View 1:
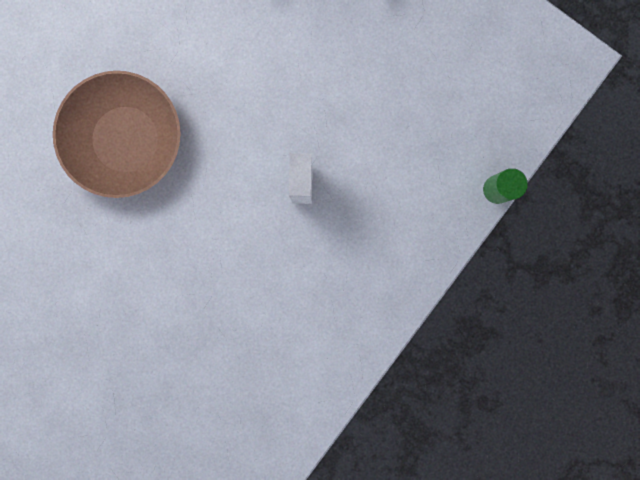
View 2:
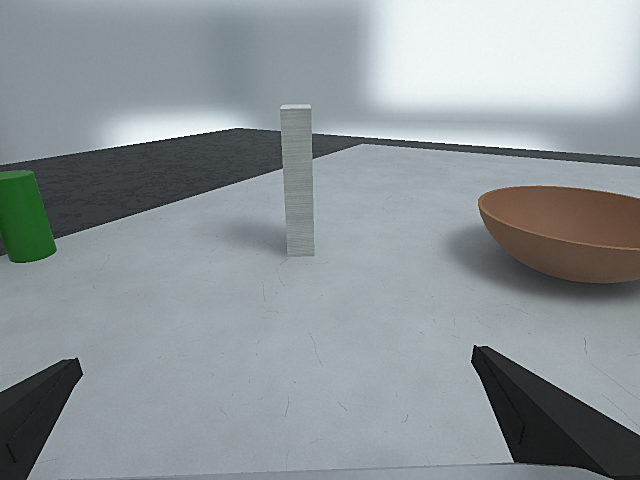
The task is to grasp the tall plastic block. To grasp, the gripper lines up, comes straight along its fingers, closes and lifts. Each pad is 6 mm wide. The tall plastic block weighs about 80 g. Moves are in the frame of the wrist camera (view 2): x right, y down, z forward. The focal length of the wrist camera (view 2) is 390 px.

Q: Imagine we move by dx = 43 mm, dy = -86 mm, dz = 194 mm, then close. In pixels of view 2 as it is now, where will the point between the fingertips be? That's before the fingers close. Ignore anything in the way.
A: [360, 172]

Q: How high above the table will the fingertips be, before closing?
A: 57 mm

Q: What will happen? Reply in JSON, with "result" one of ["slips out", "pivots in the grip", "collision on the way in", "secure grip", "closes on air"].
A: {"result": "collision on the way in"}
